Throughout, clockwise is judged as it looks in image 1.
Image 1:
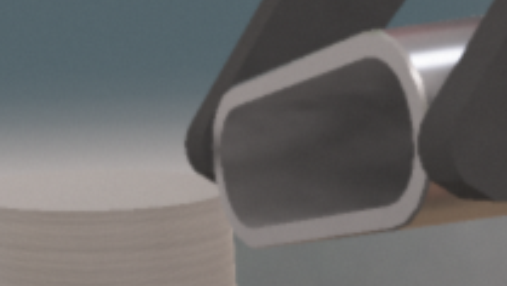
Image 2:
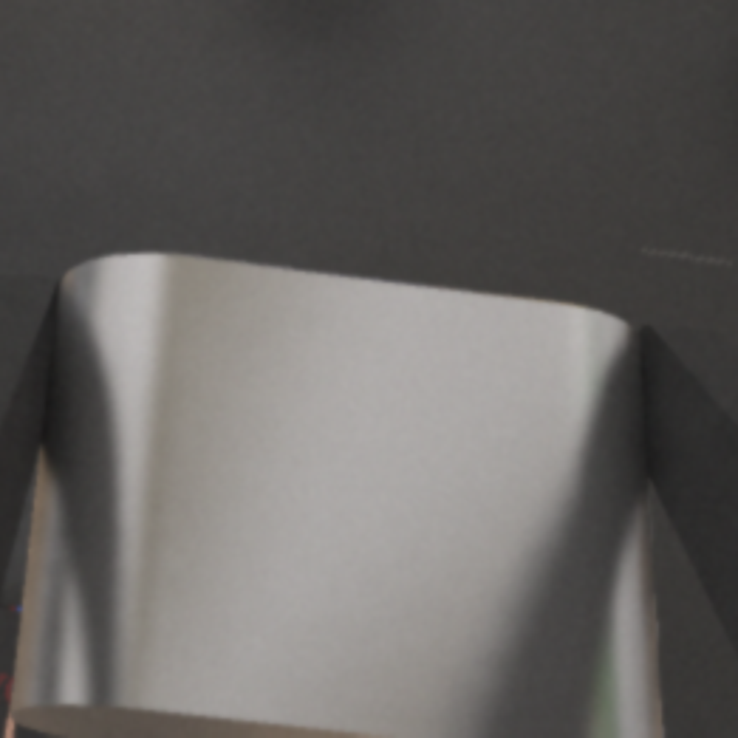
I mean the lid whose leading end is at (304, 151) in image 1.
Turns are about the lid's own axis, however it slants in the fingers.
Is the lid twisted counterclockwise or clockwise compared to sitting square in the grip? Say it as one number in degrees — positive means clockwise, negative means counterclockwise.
-7.2

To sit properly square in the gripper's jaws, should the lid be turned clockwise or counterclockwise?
clockwise

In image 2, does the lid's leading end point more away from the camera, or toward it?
away
